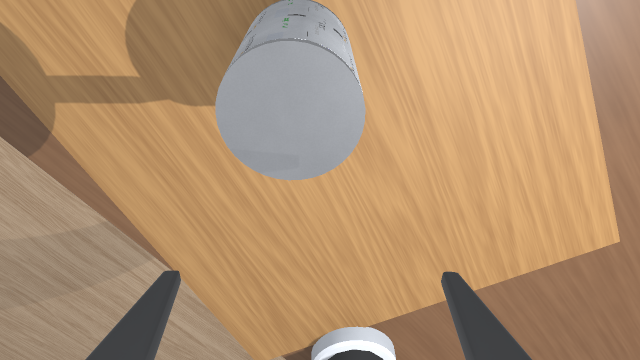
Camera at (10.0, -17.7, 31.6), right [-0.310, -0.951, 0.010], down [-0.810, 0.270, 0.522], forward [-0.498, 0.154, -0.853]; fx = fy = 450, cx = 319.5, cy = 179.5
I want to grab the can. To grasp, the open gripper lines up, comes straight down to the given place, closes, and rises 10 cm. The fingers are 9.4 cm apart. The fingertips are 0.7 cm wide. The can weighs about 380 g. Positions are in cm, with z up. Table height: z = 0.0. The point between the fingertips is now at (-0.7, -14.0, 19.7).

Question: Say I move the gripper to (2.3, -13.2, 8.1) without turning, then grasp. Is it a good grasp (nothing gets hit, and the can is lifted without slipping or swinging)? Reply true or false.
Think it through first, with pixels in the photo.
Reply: Open fingertips: (195, 90) and (367, 92)
Their height above the table: 8.1 cm
Way in: clear.
The fingers overlap it by 2.9 cm from their tips.
Width at the pads: 7.3 cm
Once gripped, the pads press on it head-on.
Weight: about 380 g
Center of mass: (294, 79), 0.2 cm horizontally from the middle of where it's gripped
The pads can hold that.
Answer: true
